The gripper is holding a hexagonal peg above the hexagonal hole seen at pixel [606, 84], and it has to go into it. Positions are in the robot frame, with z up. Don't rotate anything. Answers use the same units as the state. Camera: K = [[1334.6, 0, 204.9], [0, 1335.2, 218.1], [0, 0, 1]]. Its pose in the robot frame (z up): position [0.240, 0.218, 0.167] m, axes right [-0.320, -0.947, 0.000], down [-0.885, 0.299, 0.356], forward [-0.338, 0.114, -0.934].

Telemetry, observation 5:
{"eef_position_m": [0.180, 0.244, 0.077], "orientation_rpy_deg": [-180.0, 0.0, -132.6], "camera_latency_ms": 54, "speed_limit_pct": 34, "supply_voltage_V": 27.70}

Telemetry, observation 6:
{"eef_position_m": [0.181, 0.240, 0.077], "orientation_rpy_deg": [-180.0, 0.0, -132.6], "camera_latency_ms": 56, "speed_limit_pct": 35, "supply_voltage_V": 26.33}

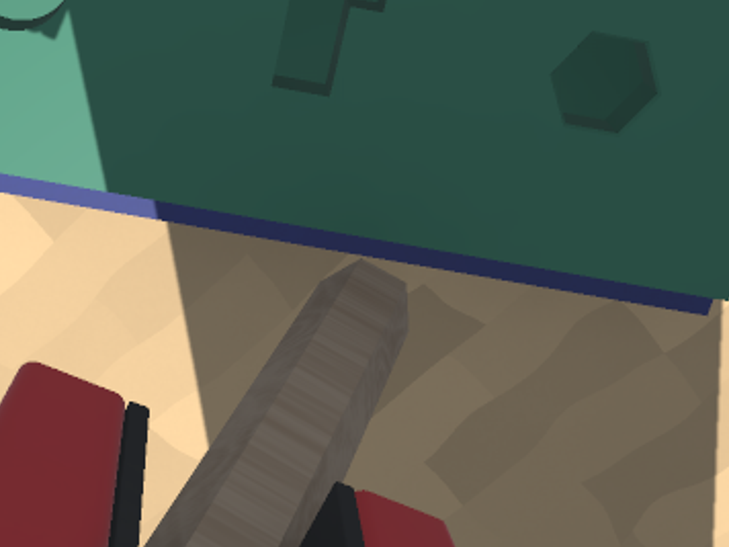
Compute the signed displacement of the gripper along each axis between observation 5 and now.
[0.001, -0.004, 0.000]
